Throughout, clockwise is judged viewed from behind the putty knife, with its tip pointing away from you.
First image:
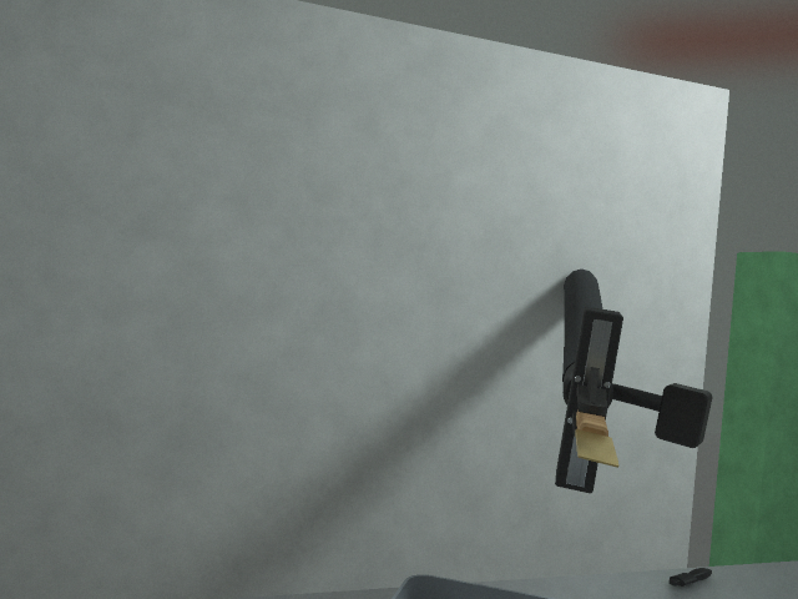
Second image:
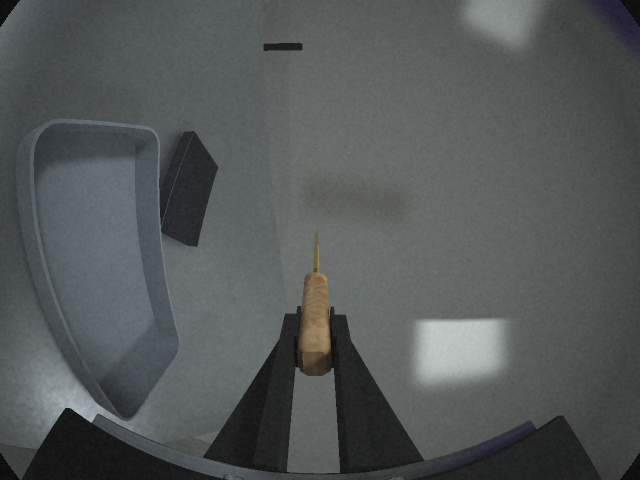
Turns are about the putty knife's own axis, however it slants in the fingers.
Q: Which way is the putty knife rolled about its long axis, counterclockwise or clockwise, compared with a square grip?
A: Counterclockwise
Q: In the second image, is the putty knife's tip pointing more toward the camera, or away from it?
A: Away
